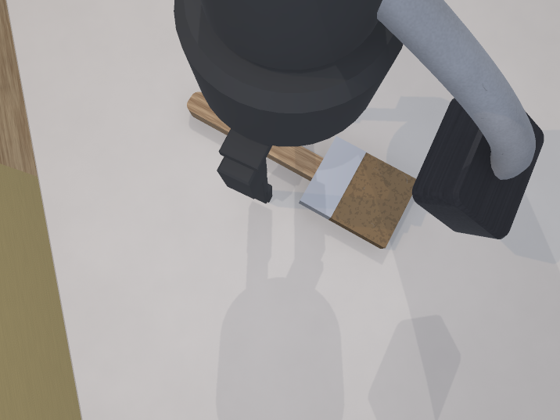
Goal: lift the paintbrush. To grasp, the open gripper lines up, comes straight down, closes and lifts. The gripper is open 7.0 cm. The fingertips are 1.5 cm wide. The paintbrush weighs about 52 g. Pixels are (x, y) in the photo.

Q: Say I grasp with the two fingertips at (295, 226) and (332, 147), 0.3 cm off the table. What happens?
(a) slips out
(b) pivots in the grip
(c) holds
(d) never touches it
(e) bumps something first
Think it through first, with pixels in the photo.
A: Way in: a finger hits the paintbrush at (344, 146).
Answer: e
